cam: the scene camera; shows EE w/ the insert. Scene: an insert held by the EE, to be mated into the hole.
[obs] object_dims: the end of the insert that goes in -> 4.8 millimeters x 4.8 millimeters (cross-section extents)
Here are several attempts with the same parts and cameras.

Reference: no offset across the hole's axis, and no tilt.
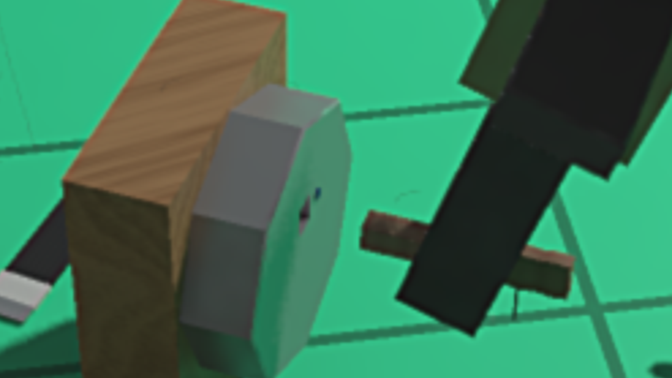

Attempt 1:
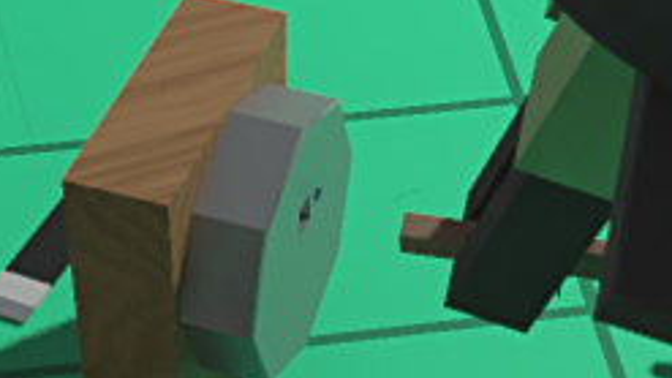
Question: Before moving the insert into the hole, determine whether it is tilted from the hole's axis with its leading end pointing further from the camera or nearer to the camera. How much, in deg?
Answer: Nearer, 6°

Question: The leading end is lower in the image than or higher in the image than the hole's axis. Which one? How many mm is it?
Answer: Higher, 1 mm
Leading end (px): x=401, y=231

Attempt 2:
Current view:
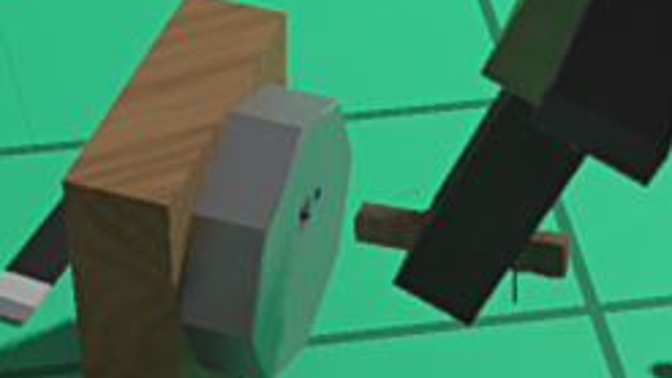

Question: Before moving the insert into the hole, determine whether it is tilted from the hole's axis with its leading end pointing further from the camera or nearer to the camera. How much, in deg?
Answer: Further, 3°

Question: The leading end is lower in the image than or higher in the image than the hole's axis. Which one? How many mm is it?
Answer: Higher, 1 mm
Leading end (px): x=358, y=221

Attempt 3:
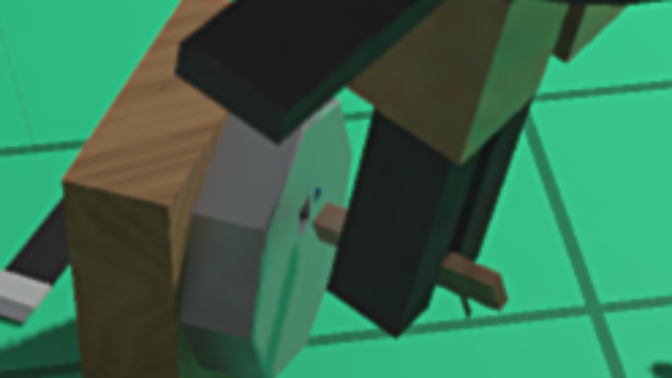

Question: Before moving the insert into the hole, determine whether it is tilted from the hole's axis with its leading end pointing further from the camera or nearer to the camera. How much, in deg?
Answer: Further, 17°

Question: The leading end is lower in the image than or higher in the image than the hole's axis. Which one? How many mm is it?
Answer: 0 mm
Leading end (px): x=322, y=220

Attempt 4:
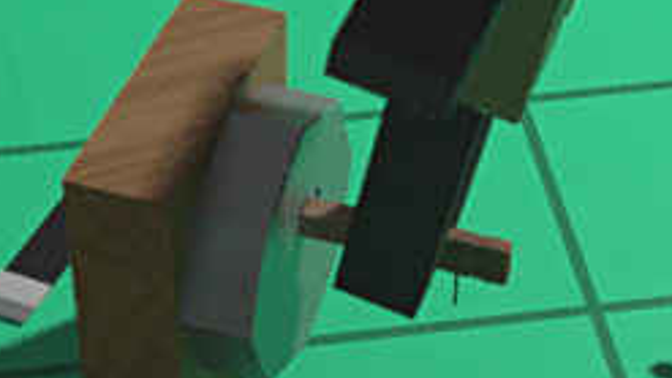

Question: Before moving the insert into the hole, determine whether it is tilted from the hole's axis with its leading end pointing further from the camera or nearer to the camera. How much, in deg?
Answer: 0°

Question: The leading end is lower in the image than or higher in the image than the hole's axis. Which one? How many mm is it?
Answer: 0 mm
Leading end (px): x=305, y=215

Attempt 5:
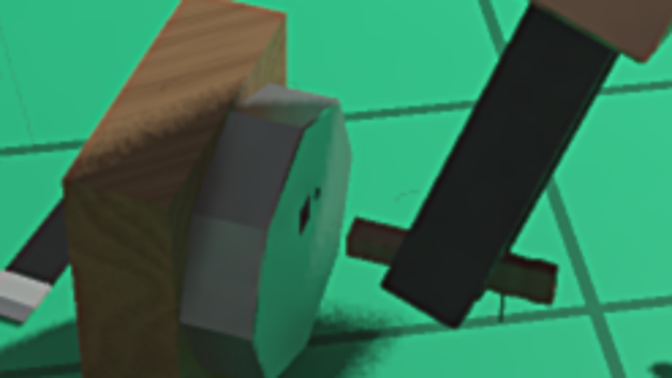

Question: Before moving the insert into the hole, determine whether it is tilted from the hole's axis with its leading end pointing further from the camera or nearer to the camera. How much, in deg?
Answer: 0°

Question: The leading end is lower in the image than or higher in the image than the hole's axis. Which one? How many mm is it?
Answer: Lower, 2 mm
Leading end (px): x=350, y=236
